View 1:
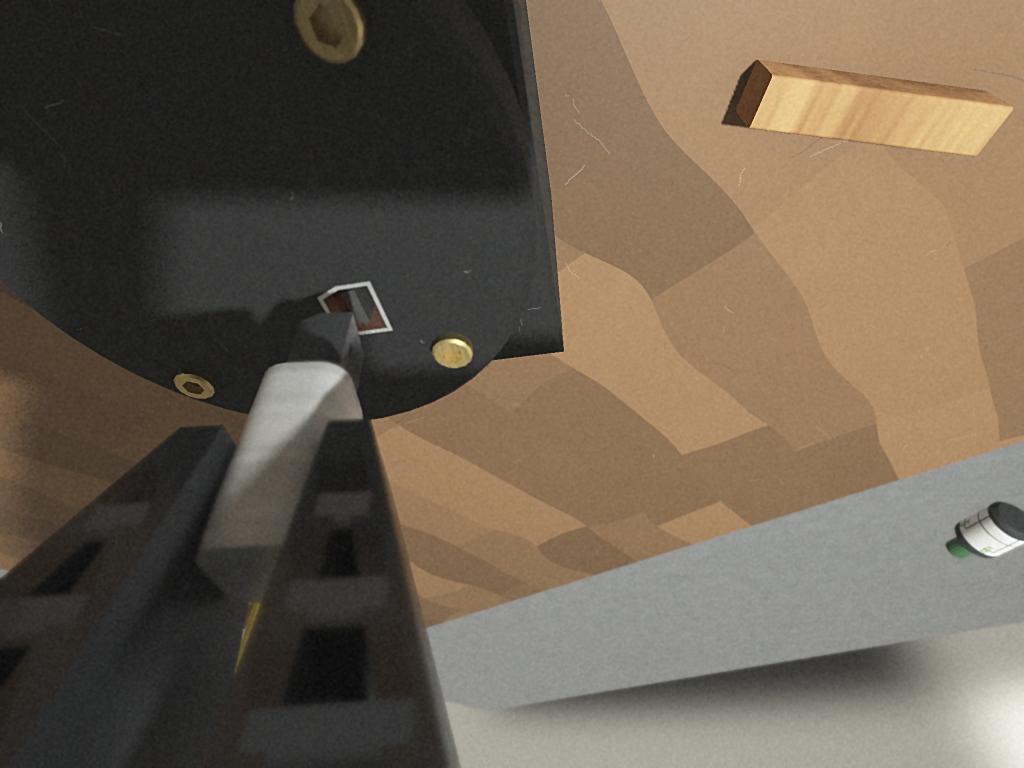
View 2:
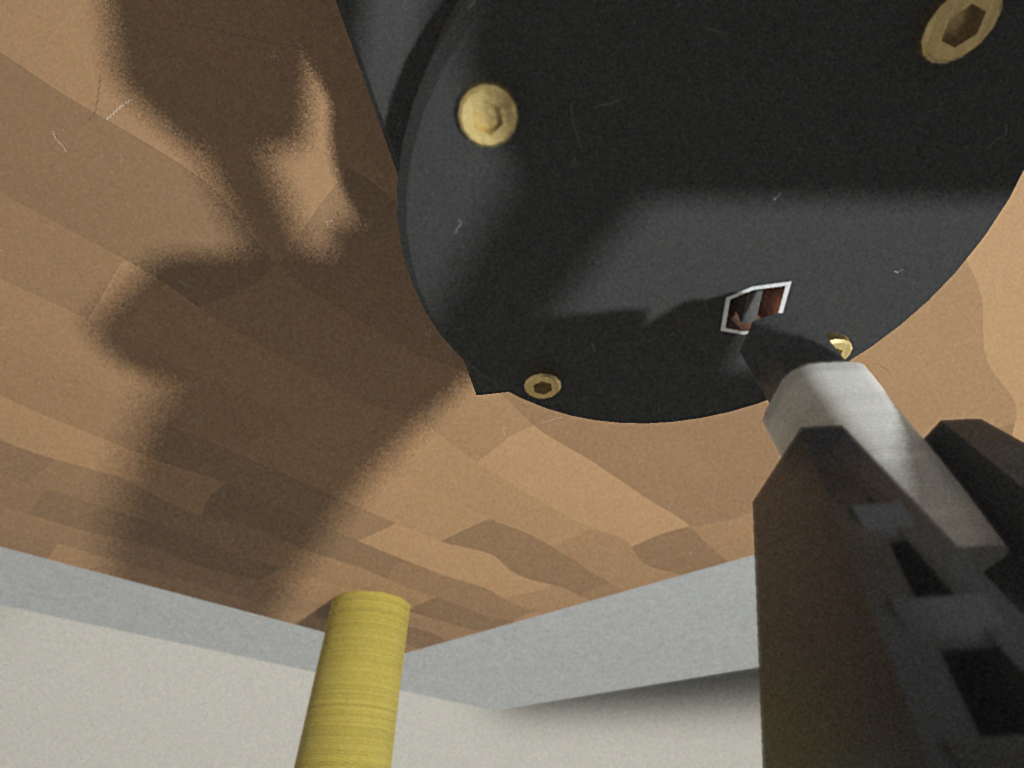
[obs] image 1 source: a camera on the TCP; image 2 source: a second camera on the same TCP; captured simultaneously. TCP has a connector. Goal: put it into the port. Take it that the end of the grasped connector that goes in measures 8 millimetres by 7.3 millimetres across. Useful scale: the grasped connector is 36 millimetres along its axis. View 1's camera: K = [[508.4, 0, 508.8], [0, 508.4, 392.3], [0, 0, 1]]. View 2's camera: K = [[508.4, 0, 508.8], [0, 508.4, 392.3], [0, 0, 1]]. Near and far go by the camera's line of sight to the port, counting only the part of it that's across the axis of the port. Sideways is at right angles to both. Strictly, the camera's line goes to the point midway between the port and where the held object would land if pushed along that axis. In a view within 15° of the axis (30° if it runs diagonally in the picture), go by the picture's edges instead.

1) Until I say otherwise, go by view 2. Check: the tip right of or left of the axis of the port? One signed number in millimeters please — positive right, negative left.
1
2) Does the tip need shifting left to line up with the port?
Yes
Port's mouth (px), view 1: (354, 310)
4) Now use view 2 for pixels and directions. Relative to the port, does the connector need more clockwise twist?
No.
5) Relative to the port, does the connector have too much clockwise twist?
Yes.
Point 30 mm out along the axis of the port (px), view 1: (299, 475)
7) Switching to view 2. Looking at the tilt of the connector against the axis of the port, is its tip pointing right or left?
Left
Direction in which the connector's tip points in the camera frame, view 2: [-0.06, -0.72, 0.69]
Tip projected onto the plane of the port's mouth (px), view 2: (753, 299)
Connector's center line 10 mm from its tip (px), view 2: (802, 384)
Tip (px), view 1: (333, 334)
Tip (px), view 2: (770, 334)
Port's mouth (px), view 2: (753, 310)
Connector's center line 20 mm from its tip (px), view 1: (302, 445)
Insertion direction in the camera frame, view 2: [0.01, -0.75, 0.66]
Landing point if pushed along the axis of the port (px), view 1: (345, 299)
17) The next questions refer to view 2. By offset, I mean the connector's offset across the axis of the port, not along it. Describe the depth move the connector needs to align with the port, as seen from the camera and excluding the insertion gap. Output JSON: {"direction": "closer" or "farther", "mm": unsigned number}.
{"direction": "farther", "mm": 2}
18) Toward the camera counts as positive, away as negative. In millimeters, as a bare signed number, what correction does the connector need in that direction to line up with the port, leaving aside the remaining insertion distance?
-2
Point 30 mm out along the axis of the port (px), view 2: (830, 475)
